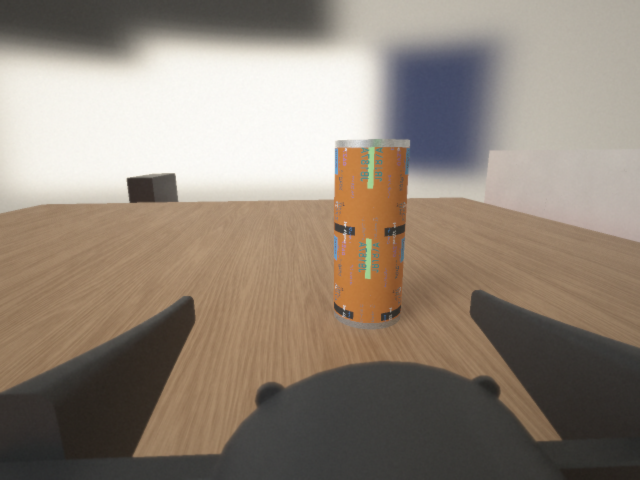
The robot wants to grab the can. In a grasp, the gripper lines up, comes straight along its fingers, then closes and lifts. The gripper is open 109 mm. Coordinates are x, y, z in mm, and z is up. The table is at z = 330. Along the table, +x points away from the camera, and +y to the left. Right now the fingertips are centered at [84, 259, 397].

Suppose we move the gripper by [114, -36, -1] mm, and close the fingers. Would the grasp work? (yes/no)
no
